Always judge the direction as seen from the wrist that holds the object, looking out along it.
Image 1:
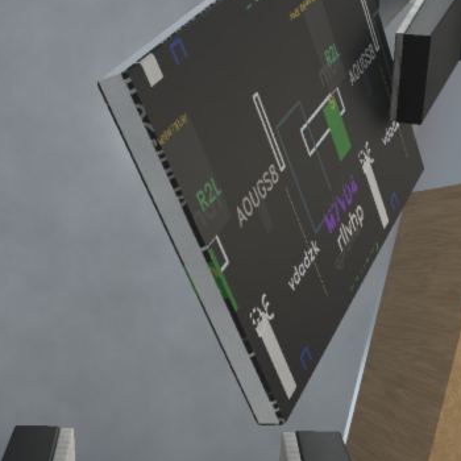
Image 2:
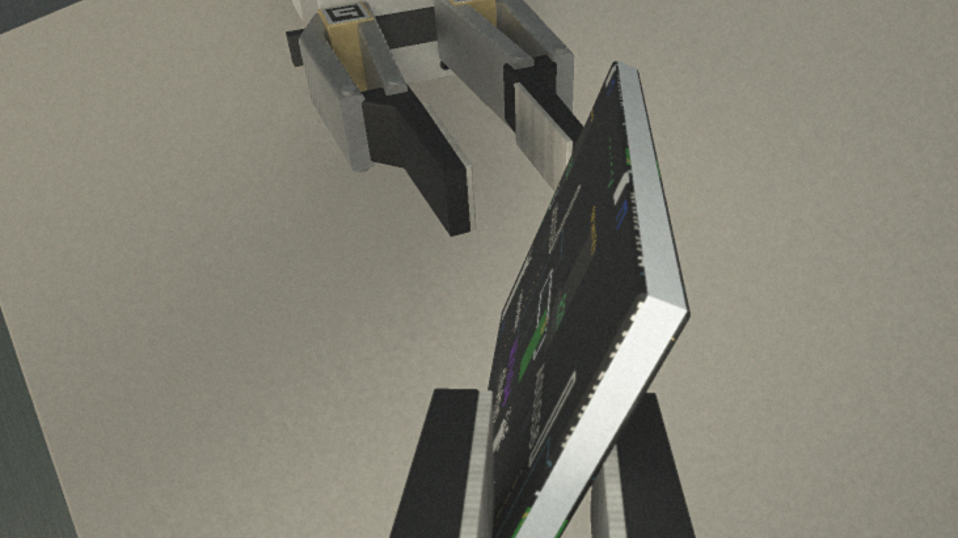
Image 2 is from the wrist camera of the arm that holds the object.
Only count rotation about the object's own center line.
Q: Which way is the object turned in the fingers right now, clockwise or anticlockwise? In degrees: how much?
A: clockwise, 21°
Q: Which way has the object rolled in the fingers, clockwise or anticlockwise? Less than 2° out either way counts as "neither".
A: clockwise
